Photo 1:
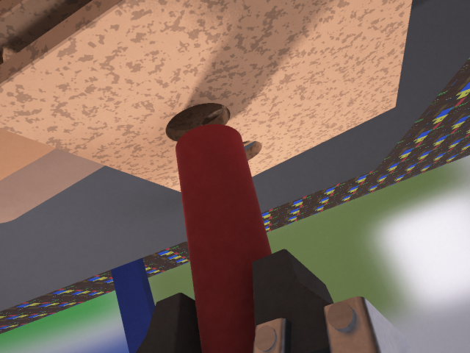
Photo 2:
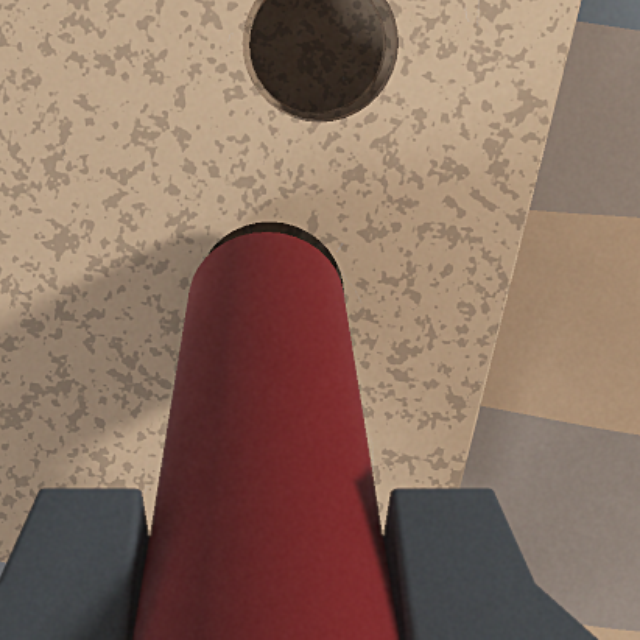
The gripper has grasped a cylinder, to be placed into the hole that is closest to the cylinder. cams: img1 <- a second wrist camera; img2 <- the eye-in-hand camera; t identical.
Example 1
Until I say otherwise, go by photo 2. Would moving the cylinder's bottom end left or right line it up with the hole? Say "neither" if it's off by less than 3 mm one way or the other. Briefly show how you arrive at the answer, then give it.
Tip at (266, 303), hole at (269, 294)
Gap along the axis ≈ 9.1 mm
Pushed straight in, it lands at (267, 287)
Its miss has a component of 2.0 px left
Scale that way ≈ 6.41 px/mm
Offset = 2.0 / 6.41 = 0.3 mm
=> neither
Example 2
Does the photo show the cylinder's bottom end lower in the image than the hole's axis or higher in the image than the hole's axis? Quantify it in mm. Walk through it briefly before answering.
Tip at (266, 303), hole at (269, 294)
Gap along the axis ≈ 9.1 mm
Pushed straight in, it lands at (267, 287)
Its miss has a component of 7.1 px up in the image
Scale that way ≈ 6.22 px/mm
Offset = 7.1 / 6.22 = 1.1 mm
=> higher, 1.1 mm
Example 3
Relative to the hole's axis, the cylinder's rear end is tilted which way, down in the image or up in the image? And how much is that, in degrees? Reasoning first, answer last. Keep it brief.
Tip at (266, 303)
50 mm back along its center line: (266, 547)
If it were straight, that would be at (252, 443)
The difference has a component of 110.7 px down in the image
At about 9.72 px/mm, that's 110.7 / 9.72 = 11.4 mm
Its rear end leans asin(11.4 / 50) = 13° that way, so its tip points up in the image
=> down, 13°
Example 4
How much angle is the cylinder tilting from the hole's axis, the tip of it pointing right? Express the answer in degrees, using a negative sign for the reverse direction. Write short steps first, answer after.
Tip at (266, 303)
50 mm back along its center line: (266, 547)
If it were straight, that would be at (252, 443)
The difference has a component of 13.1 px right
At about 10.42 px/mm, that's 13.1 / 10.42 = 1.3 mm
Its rear end leans asin(1.3 / 50) = 1° that way, so its tip points left
=> -1
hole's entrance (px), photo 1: (198, 124)
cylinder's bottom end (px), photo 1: (209, 146)
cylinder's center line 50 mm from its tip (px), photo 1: (238, 296)
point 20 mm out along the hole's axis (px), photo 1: (217, 174)
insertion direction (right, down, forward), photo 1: [-0.34, -0.87, 0.34]
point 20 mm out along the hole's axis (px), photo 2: (266, 332)
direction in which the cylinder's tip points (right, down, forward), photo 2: [0.00, -0.40, 0.92]
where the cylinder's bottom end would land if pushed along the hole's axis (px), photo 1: (201, 124)
